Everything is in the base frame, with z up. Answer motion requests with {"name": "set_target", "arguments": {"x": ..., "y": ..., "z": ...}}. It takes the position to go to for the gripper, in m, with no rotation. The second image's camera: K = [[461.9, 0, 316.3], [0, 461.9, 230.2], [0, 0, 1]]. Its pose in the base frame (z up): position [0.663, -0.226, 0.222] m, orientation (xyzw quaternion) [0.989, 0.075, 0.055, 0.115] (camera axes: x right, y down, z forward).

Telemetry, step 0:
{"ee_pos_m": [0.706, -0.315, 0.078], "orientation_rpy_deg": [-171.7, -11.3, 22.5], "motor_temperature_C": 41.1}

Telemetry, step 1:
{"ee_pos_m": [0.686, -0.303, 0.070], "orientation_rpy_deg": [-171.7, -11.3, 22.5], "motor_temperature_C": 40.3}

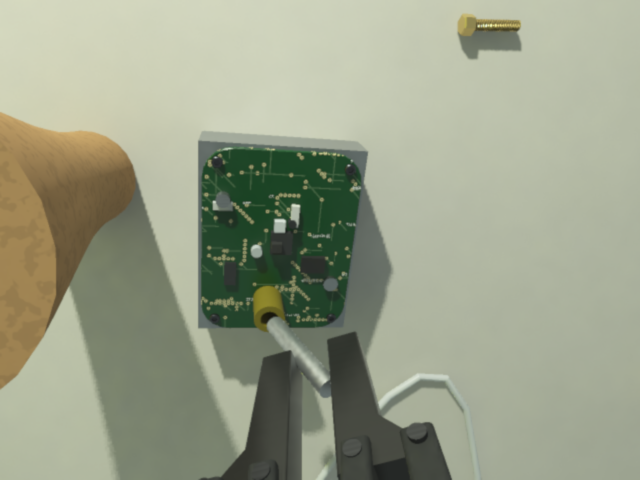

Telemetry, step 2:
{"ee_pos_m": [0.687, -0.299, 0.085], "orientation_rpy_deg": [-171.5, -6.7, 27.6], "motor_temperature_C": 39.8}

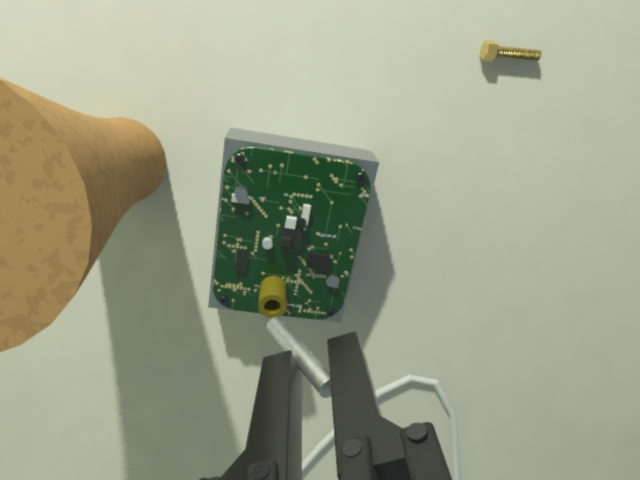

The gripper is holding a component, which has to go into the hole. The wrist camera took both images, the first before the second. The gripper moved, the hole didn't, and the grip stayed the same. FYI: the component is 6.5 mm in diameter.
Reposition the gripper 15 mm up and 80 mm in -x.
{"name": "set_target", "arguments": {"x": 0.607, "y": -0.299, "z": 0.100}}
